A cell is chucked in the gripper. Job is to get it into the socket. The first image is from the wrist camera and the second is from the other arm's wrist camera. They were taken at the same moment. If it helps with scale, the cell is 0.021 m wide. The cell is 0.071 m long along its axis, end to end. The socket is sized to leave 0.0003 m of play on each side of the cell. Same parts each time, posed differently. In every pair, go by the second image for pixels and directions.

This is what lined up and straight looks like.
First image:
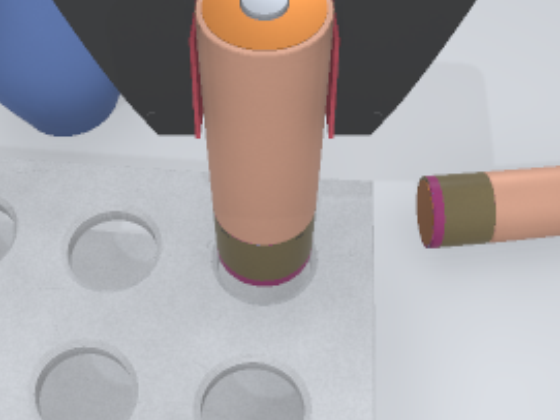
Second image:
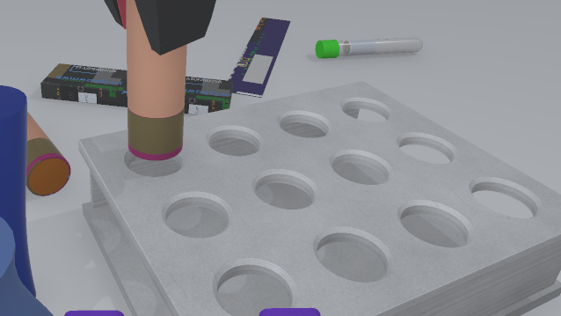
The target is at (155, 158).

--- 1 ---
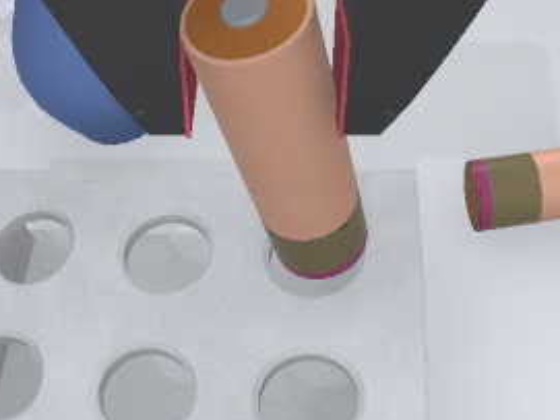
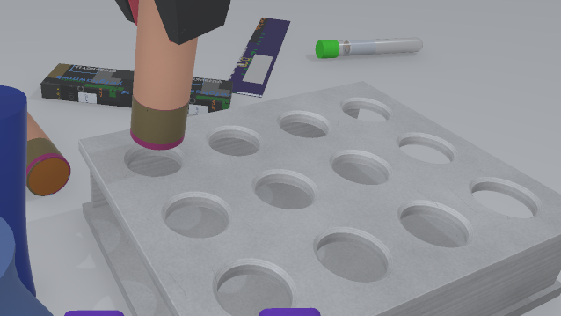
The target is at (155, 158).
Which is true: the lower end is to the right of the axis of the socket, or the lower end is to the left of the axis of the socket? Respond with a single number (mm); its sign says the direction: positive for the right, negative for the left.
1

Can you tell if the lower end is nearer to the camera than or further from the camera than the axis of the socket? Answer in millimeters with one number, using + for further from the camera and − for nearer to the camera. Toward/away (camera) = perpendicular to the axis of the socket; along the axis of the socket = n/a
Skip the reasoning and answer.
3

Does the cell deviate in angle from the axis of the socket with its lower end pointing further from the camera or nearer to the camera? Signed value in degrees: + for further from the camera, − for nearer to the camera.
5.6

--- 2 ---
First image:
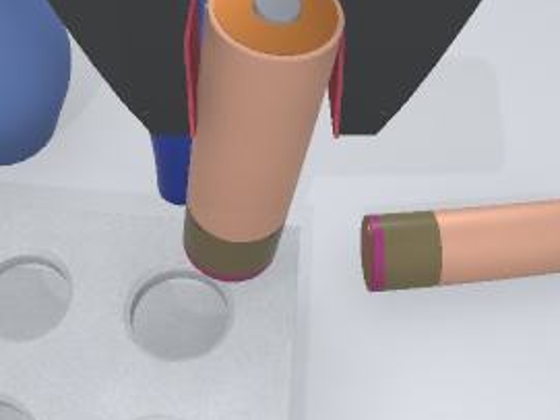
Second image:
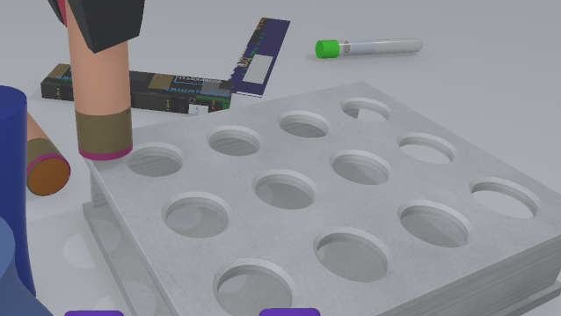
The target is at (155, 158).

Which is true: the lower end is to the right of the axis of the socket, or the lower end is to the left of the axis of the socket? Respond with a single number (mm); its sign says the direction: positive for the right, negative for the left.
-19

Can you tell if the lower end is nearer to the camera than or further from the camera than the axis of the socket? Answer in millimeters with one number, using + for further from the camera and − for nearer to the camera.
3

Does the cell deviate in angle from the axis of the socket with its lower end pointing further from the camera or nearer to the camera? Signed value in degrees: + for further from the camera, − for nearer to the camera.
-7.6

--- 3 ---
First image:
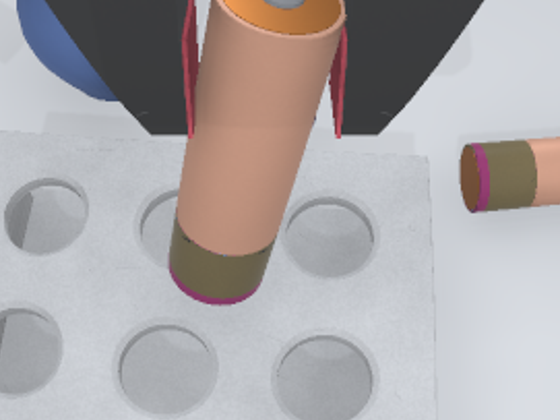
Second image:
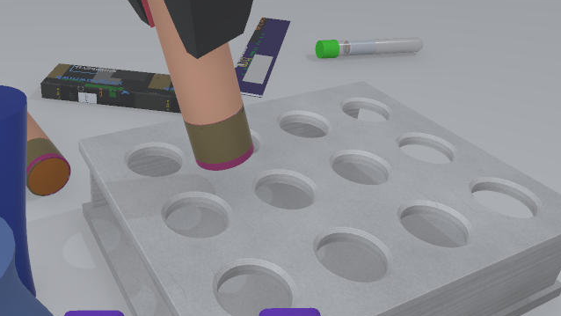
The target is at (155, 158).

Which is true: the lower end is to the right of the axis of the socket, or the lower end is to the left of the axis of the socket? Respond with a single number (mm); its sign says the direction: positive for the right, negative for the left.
26

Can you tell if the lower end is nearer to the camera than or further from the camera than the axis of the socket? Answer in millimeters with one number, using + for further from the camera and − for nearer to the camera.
-15

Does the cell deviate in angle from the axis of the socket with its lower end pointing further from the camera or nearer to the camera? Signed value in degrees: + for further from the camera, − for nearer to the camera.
-2.1
